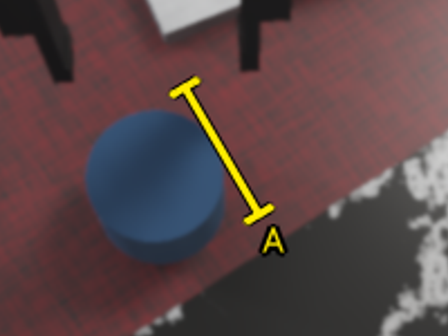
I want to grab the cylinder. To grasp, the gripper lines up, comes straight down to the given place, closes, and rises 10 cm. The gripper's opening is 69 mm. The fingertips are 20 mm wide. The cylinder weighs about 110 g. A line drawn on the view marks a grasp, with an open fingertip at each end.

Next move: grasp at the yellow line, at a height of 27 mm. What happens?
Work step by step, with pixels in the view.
Open fingertips: (184, 87) and (258, 214)
Way in: clear.
The fingers overlap it by 15 mm from their tips.
They meet a corner or a slope.
That's too steep for friction to hold.
Answer: It slips out as the fingers close.
